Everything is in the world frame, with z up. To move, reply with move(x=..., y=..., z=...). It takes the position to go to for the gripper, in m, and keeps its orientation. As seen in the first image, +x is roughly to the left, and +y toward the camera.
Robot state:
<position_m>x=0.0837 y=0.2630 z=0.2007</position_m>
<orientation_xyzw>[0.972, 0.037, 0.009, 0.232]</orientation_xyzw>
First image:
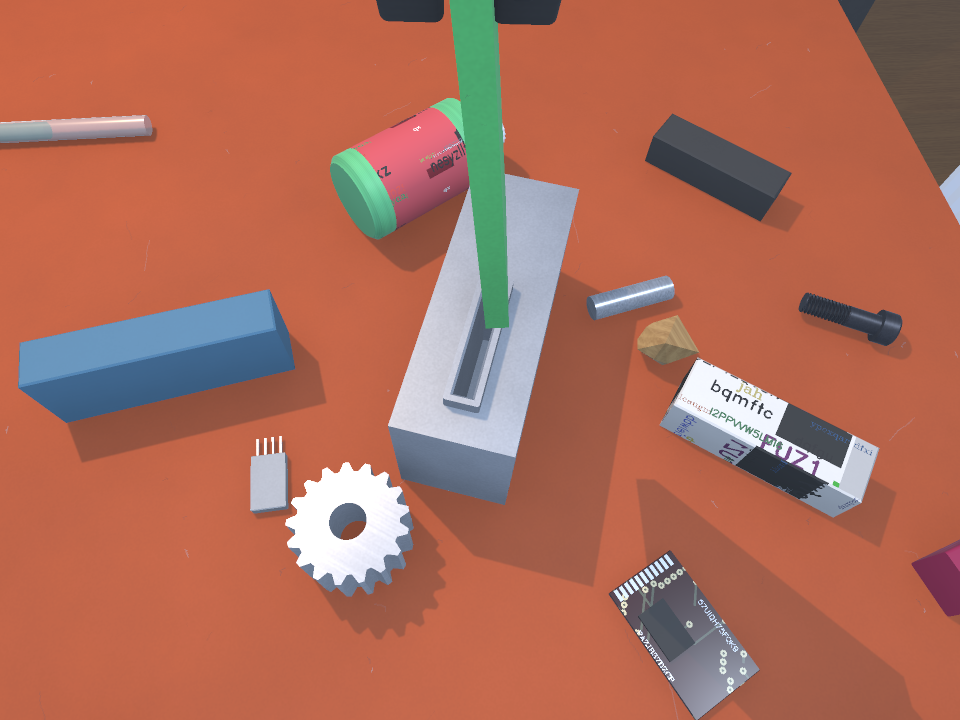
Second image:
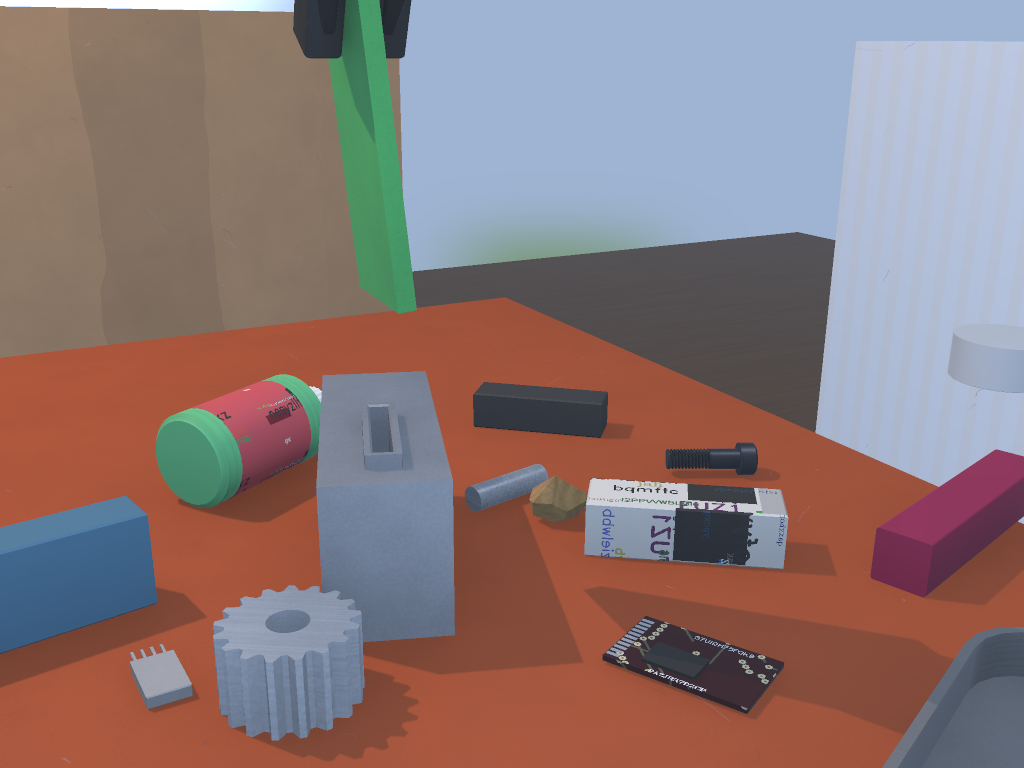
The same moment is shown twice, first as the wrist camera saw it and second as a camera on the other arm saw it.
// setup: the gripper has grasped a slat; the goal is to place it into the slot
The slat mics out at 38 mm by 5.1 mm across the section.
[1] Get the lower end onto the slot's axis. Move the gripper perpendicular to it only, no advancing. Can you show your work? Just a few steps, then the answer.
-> Now at x=0.0837 y=0.2630 z=0.2007
Move by x=0.0029 y=-0.0008 z=0.0000
x: 0.0837 + 0.0029 = 0.0866
y: 0.2630 - 0.0008 = 0.2622
z: 0.2007 + 0.0000 = 0.2007
So: move(x=0.0866, y=0.2622, z=0.2007)
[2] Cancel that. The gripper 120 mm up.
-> move(x=0.0837, y=0.2630, z=0.3207)
